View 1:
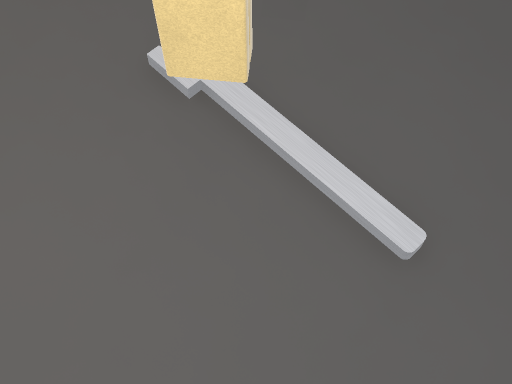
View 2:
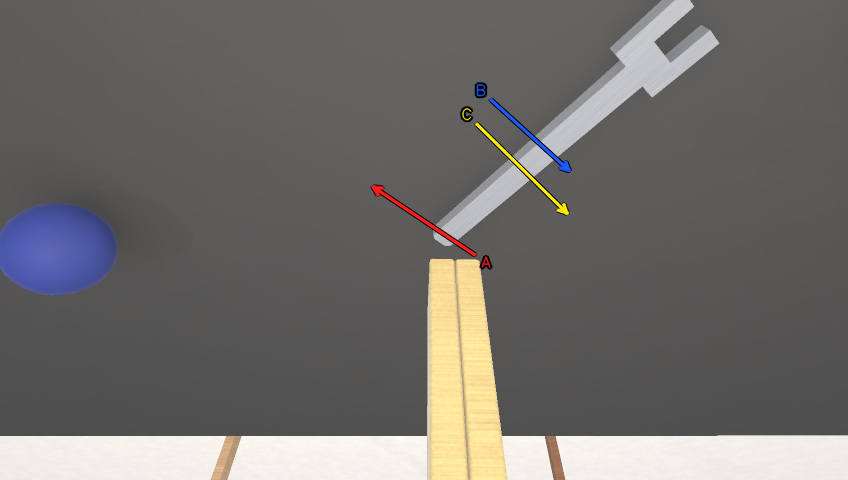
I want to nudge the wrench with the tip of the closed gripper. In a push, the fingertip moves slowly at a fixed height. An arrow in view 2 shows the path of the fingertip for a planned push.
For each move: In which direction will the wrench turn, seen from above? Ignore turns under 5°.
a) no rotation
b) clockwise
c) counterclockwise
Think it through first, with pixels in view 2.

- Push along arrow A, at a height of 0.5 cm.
Center of mass: [556, 138]
Path: [474, 254] to [373, 187]
Looking along the push, its line passes 9.2 cm left of the center of mass.
Pushing on the left turns it clockwise.
Answer: b
